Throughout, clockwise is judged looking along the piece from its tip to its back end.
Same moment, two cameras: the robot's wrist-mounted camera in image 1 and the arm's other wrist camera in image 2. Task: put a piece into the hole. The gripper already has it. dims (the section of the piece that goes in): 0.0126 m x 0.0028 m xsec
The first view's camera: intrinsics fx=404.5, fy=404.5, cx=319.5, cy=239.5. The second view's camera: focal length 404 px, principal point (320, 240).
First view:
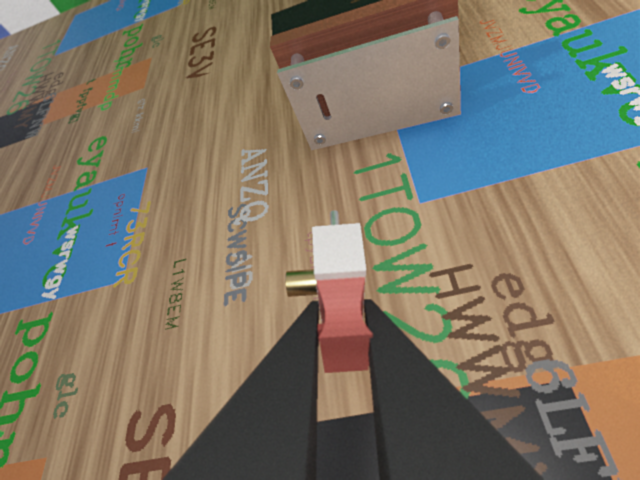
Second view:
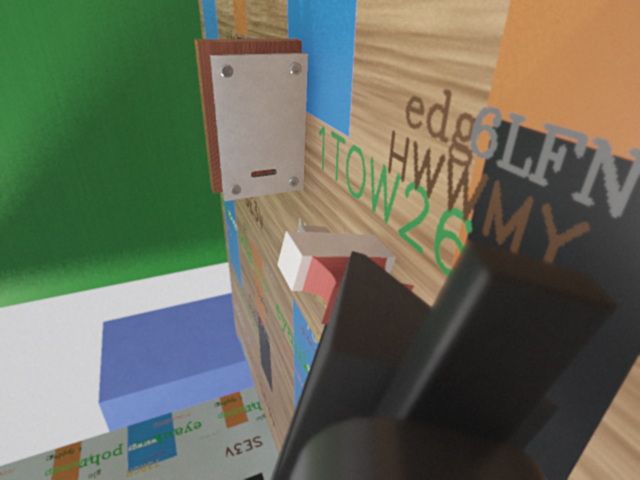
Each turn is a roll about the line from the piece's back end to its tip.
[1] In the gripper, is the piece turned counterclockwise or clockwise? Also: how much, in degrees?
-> 0.0°
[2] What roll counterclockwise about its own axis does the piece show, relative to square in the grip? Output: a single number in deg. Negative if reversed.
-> 0.0
